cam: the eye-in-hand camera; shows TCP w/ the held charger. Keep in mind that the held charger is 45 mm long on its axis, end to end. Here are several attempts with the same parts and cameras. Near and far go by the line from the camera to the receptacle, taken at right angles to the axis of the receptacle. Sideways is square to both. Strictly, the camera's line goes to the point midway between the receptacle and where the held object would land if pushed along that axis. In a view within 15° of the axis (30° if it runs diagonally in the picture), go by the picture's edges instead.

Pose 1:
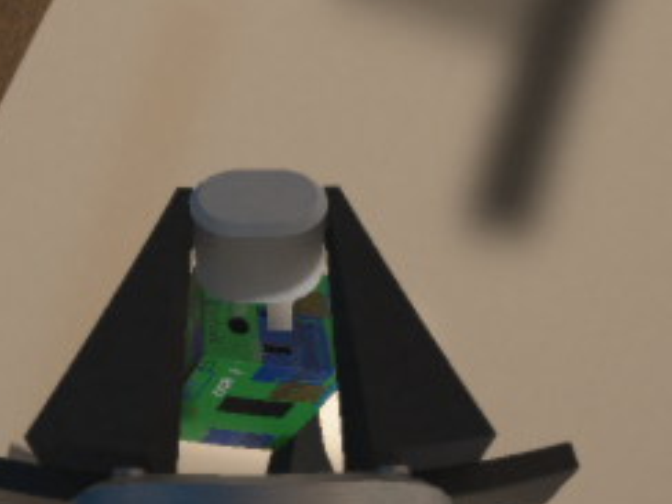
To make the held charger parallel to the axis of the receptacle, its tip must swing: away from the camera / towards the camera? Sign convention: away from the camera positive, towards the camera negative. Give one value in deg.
-12
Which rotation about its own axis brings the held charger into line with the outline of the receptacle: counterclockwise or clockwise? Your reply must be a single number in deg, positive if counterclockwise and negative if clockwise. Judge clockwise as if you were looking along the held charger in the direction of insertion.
4
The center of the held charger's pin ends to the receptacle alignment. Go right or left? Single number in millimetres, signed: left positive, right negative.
-3
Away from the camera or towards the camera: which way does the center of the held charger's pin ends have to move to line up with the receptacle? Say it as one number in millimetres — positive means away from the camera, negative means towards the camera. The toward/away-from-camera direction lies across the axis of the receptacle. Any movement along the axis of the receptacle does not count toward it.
1
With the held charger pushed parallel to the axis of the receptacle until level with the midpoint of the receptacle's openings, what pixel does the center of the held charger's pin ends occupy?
[248, 326]

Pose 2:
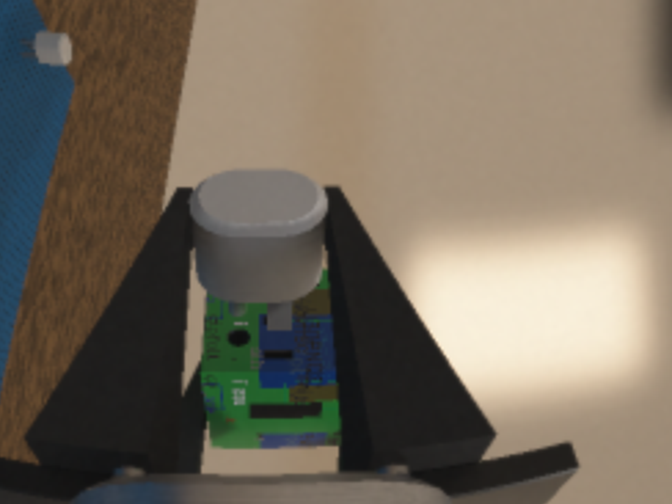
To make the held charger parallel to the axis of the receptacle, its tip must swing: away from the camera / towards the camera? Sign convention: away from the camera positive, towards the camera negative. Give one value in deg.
0
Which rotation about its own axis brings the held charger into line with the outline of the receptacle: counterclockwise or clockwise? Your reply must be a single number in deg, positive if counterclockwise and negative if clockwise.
0
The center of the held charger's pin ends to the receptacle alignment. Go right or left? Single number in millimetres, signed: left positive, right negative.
0
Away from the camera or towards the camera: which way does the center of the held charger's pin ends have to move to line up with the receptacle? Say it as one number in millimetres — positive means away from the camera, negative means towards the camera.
0
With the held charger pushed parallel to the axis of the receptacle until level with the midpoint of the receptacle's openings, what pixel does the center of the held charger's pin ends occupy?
[259, 337]

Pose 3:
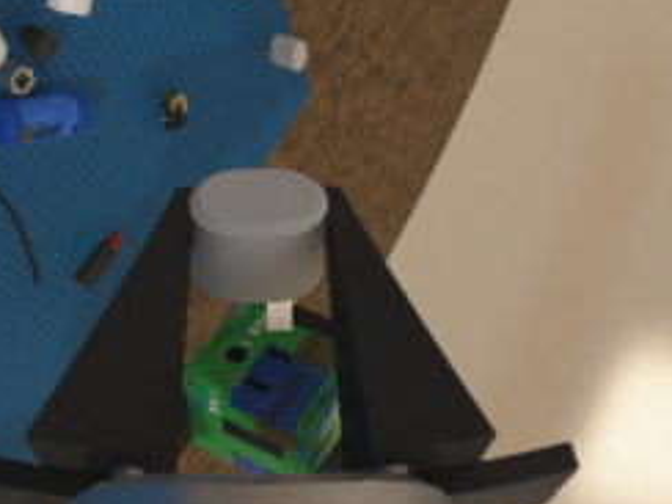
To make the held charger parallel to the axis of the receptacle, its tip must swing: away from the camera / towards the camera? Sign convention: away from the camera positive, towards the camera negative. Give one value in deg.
-2
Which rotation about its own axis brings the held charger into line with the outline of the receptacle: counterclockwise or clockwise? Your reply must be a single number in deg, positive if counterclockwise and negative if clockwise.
-31
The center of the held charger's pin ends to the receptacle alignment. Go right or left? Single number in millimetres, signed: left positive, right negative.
1
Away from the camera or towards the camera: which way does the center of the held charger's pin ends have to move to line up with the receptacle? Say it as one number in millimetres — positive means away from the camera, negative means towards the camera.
-2
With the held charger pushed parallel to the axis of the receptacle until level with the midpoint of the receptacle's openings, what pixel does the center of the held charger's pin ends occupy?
[258, 356]
